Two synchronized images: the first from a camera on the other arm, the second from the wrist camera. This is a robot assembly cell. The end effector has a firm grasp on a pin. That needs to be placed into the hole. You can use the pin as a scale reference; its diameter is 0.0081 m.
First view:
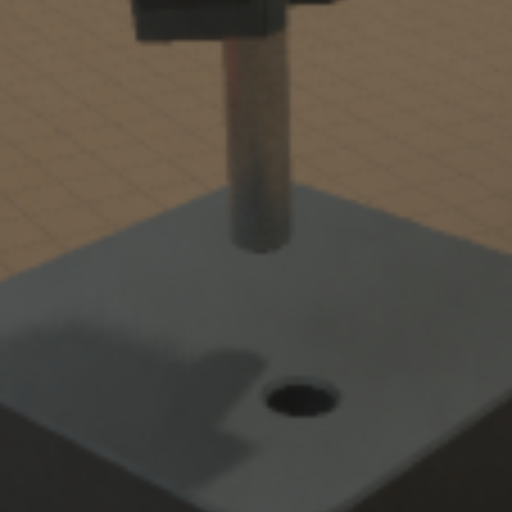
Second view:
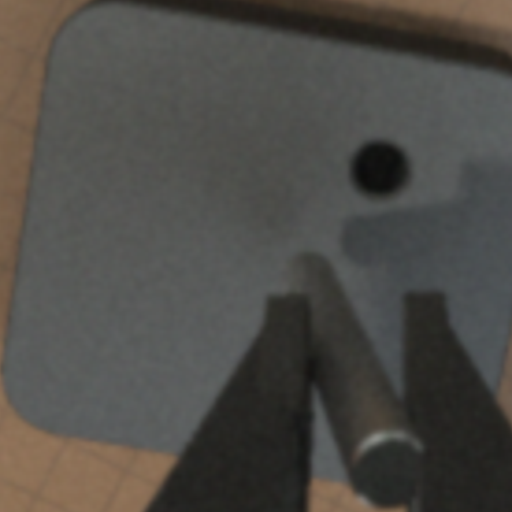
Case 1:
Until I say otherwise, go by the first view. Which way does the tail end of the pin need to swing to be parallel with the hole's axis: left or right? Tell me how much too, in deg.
2° right
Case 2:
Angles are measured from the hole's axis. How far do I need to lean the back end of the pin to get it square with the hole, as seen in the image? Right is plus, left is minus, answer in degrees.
2°
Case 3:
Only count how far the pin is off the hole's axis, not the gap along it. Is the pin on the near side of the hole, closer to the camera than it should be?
No
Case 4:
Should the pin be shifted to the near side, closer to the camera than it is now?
Yes
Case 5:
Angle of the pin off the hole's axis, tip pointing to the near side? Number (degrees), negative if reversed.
-10
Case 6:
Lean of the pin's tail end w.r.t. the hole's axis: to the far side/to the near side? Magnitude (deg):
10° to the near side
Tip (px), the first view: (261, 236)
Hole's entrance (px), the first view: (300, 395)
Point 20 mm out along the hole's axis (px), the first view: (304, 241)
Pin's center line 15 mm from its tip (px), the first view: (258, 135)
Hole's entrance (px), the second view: (380, 170)
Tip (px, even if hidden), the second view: (307, 278)
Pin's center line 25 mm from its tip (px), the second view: (332, 337)
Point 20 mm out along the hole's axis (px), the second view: (381, 211)
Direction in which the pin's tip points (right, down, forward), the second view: [-0.19, -0.11, 0.98]
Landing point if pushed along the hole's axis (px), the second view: (311, 246)
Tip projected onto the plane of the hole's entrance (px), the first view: (259, 336)
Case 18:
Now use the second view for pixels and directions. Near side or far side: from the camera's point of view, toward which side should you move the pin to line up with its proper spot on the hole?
Near side
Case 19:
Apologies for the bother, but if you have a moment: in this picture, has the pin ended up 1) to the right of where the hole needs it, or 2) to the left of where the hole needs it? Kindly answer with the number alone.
2
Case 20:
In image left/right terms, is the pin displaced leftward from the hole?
Yes
